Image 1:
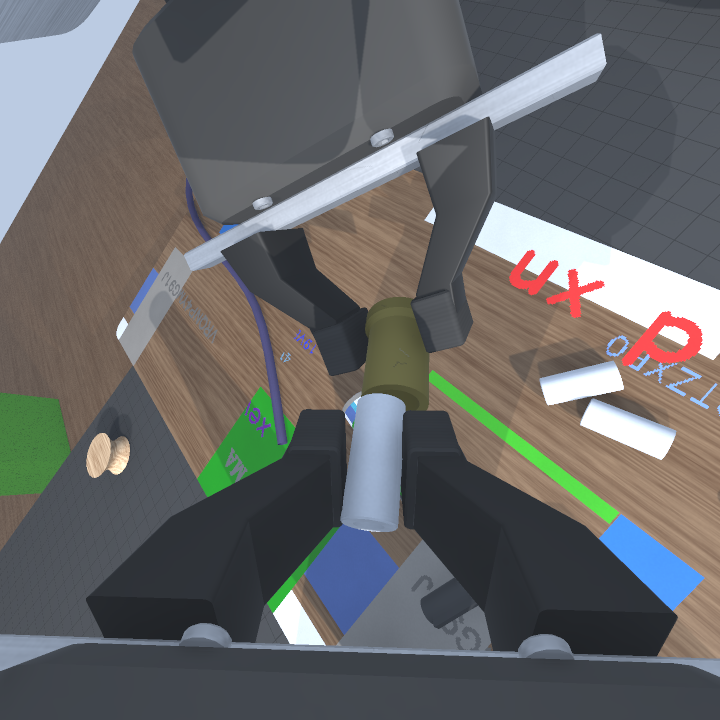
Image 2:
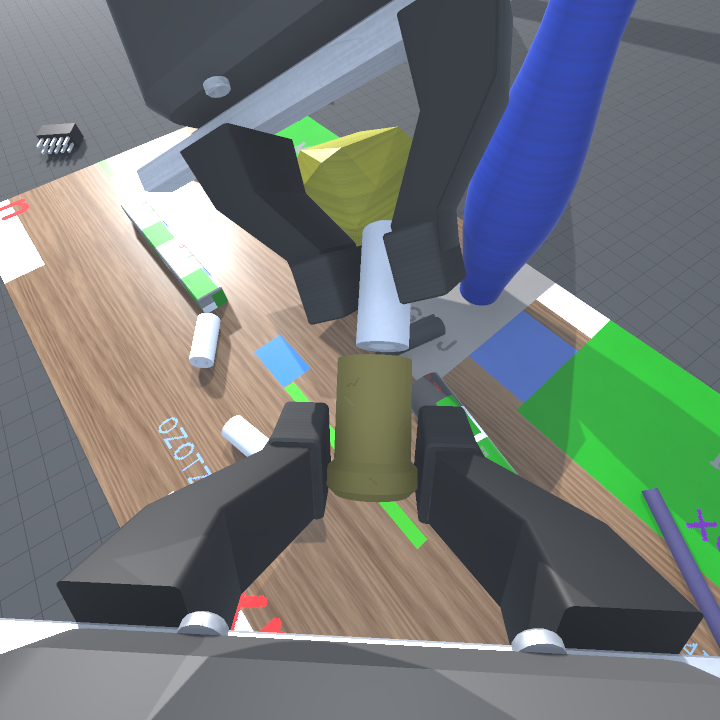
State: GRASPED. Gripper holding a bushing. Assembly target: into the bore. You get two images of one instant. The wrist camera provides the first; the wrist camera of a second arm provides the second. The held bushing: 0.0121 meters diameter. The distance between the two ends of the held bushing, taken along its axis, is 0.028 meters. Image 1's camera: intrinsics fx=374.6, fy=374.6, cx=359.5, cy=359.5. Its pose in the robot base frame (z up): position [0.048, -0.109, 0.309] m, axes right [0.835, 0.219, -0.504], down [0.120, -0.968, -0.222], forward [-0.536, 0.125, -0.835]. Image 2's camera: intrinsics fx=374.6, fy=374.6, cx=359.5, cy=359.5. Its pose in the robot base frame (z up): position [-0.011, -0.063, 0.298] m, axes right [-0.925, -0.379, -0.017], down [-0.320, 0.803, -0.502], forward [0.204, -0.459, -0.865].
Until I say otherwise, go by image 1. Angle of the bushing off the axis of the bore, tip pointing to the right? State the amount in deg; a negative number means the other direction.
0.6
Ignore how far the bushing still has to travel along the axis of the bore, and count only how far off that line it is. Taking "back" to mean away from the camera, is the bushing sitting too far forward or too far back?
too far forward
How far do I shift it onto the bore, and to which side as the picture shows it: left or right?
3 mm to the right
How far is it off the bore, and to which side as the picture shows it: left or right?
3 mm to the left
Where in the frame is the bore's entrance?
(394, 403)
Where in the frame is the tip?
(381, 405)
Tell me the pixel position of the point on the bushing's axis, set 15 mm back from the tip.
(375, 464)
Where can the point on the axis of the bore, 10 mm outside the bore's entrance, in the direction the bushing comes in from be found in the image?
(391, 438)
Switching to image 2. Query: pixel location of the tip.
(382, 346)
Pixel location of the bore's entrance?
(374, 360)
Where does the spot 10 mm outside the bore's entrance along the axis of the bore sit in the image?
(375, 318)
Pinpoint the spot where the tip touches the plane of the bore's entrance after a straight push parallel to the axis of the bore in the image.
(382, 357)
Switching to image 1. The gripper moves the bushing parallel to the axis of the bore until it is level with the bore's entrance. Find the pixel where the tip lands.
(382, 397)
